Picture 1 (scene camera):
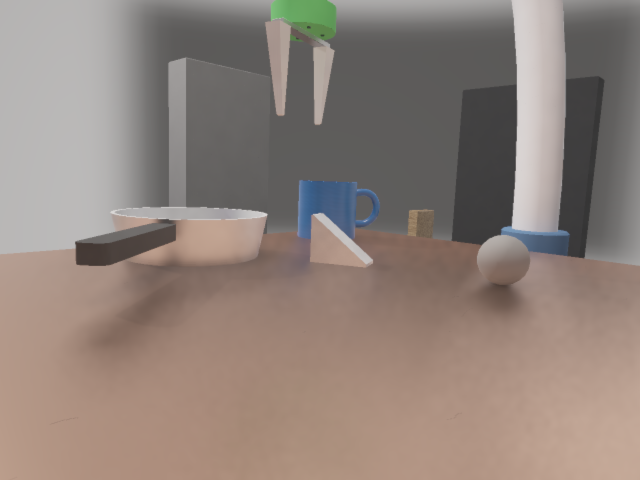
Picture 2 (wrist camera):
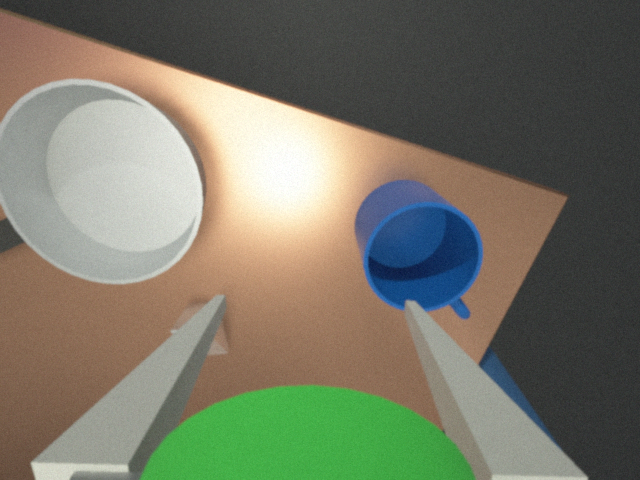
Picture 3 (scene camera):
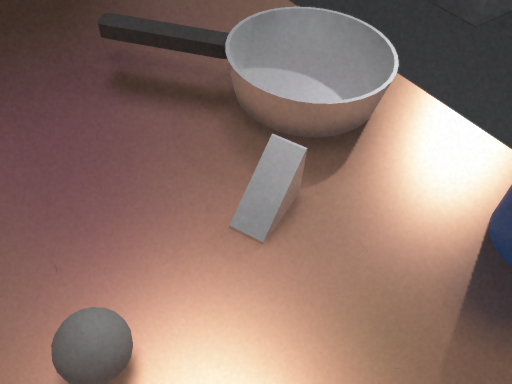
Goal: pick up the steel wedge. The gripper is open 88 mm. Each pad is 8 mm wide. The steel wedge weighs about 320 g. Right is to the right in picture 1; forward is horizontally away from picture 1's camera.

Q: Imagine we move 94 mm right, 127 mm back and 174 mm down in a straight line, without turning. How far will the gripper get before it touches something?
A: About 151 mm
